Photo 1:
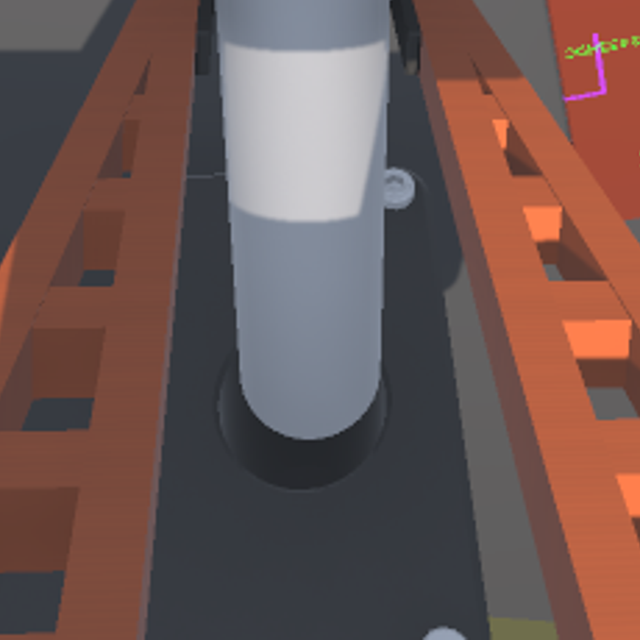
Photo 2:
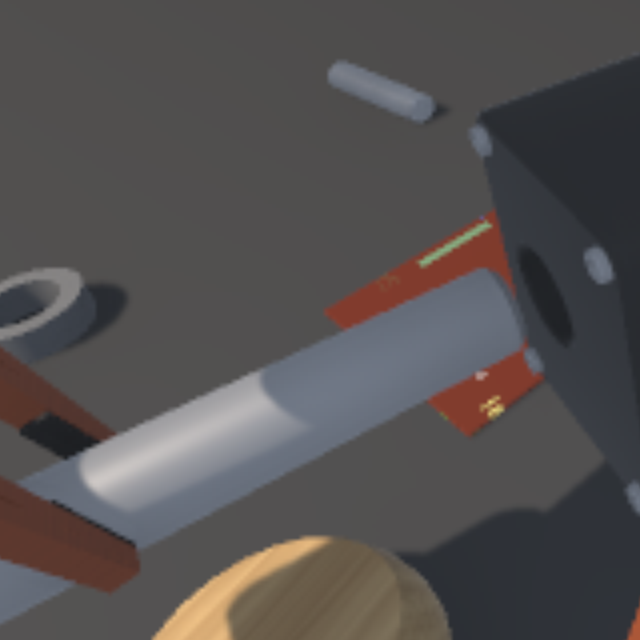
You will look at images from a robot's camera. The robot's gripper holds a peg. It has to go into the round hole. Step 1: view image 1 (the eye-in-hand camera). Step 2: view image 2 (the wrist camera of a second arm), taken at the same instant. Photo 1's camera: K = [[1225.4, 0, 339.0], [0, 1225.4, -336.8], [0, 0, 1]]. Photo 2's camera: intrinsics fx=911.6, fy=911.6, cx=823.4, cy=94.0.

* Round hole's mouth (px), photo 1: (302, 396)
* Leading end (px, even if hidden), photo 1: (310, 375)
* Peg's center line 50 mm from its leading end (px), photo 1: (304, 90)
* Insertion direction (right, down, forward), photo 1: [0.00, 0.88, 0.48]
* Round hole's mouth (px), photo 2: (545, 296)
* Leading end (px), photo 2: (509, 304)
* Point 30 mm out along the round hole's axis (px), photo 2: (387, 375)
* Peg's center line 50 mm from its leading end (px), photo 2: (213, 450)
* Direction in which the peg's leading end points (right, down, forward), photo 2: [0.76, -0.34, 0.56]
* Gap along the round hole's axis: 7 mm
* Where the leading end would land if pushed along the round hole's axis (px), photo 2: (541, 288)
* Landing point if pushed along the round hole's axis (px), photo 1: (311, 406)
